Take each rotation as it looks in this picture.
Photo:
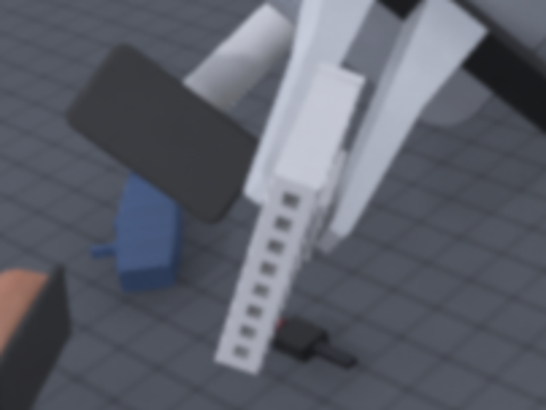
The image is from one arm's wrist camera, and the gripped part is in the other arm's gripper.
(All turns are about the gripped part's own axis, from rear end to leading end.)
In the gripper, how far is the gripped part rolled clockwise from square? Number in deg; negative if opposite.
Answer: -18.8
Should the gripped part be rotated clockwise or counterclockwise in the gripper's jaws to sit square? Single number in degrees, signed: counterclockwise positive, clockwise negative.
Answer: -18.8
